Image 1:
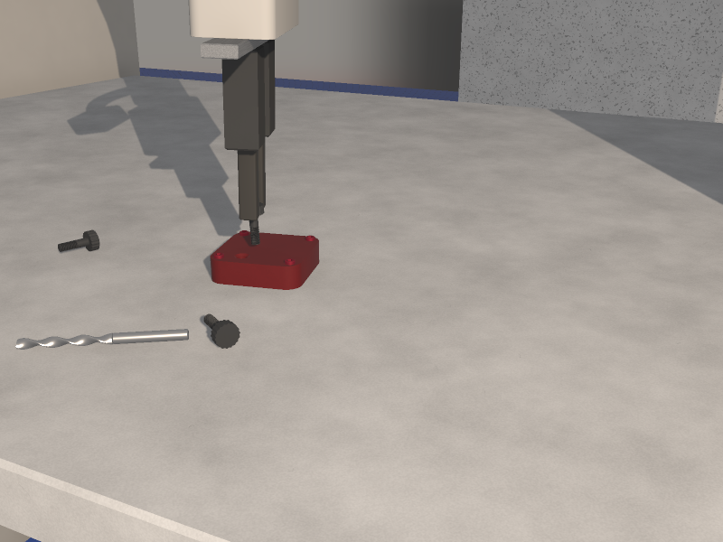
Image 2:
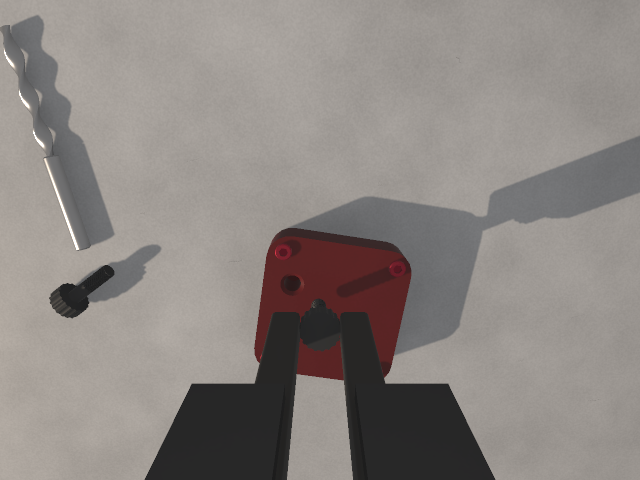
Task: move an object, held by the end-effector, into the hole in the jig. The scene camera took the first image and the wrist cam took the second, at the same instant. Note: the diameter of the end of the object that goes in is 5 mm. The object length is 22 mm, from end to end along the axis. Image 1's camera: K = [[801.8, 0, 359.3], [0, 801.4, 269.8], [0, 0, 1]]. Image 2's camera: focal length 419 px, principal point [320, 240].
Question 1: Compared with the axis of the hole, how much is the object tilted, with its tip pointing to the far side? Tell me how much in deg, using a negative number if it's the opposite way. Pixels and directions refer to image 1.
-2
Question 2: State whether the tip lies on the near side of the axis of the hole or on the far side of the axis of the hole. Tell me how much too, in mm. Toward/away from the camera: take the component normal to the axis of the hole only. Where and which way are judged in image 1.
far side, 7.5 mm
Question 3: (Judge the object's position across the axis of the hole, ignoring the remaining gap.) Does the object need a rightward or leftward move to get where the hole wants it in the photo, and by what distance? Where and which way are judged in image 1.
Leftward, 7.6 mm
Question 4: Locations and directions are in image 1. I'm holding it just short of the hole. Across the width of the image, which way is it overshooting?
To the right.
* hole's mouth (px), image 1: [242, 255]
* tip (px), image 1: [255, 243]
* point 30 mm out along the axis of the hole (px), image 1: [239, 201]
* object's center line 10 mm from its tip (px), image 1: [254, 225]
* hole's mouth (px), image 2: [292, 284]
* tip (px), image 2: [318, 305]
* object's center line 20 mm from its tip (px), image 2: [320, 329]
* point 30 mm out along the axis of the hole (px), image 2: [286, 323]
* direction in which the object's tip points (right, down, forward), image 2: [-0.03, -0.19, 0.98]
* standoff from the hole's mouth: 4.0 mm
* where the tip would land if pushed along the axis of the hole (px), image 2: [318, 300]
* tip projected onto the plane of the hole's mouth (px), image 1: [256, 250]
